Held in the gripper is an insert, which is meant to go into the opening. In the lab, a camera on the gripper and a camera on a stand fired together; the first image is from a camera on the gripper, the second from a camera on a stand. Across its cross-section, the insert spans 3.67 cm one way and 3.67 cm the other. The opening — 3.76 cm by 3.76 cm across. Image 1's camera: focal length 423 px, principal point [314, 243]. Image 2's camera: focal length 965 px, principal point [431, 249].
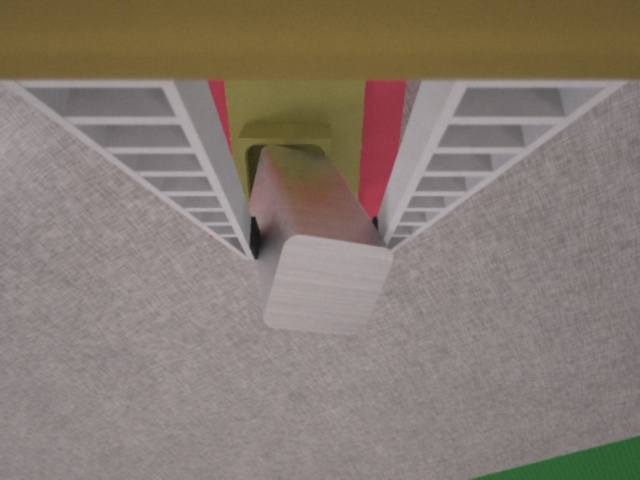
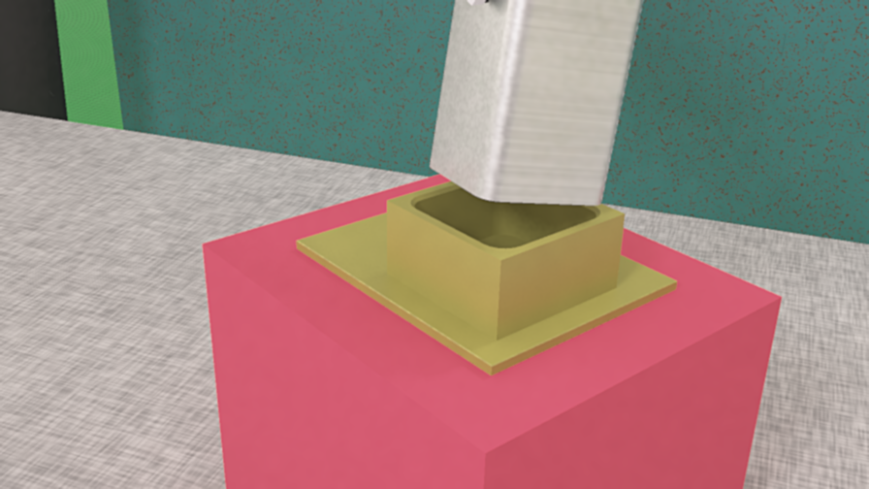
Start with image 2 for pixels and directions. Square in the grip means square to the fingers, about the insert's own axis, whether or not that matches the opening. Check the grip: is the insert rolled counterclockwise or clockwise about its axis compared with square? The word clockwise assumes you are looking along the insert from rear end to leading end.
Clockwise
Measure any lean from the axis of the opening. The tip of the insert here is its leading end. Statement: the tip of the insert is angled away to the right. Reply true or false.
false
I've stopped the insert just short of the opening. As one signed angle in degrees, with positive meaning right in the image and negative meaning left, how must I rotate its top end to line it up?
-7°
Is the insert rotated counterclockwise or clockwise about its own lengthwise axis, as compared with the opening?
Clockwise
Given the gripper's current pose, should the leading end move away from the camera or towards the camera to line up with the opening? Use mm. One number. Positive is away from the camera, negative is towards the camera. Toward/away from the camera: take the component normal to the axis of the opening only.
-2.4
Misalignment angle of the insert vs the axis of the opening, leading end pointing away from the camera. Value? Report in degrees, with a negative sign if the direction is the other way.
-10
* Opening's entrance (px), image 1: [286, 181]
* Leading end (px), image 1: [291, 185]
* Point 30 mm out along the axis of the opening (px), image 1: [280, 209]
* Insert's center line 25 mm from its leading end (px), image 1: [298, 207]
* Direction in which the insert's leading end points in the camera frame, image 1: [-0.18, -0.51, 0.84]
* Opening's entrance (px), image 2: [504, 206]
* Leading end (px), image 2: [513, 184]
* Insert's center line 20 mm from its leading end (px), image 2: [526, 110]
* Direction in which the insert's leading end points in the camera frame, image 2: [-0.15, 0.95, 0.29]
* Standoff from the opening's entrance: 5.7 mm
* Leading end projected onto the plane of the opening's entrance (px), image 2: [512, 203]
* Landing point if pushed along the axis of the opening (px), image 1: [291, 180]
